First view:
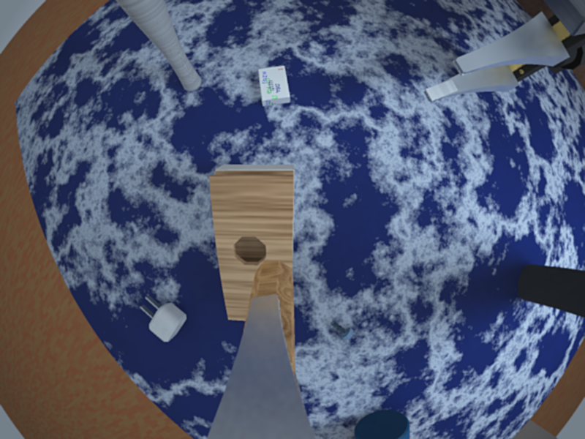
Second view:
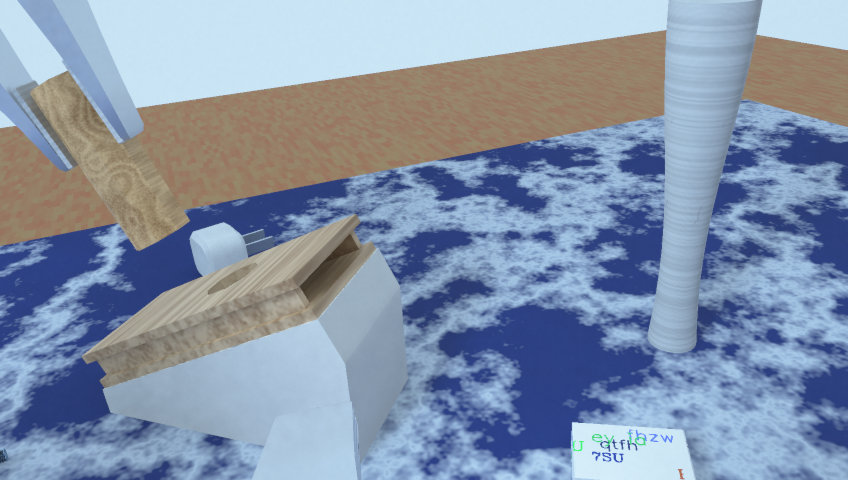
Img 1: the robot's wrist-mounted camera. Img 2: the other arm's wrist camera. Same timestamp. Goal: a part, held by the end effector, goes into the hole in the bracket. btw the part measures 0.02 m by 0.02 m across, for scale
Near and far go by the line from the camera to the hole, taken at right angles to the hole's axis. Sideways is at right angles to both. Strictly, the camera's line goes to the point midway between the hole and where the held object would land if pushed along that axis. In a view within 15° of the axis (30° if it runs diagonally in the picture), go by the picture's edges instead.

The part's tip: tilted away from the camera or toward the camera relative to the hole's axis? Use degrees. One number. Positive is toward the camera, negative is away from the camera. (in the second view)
0
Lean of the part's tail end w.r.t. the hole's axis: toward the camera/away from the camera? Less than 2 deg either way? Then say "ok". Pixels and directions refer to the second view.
ok
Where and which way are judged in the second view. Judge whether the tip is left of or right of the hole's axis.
Left
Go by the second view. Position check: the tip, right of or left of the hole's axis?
Left
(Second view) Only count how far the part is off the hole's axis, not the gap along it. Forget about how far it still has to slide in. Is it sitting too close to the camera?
Yes
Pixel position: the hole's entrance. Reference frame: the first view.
(249, 251)
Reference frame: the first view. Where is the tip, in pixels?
(274, 276)
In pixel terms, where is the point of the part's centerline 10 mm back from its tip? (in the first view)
(273, 287)
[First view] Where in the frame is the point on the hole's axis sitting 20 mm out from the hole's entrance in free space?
(245, 268)
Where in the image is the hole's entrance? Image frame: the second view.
(232, 278)
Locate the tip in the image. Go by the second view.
(163, 235)
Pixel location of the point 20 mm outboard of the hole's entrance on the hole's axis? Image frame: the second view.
(204, 234)
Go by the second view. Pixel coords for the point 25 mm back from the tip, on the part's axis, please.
(123, 174)
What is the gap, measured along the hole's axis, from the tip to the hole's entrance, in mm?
28
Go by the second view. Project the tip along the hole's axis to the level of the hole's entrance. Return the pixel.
(206, 300)
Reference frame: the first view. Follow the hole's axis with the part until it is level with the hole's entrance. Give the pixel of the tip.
(276, 250)
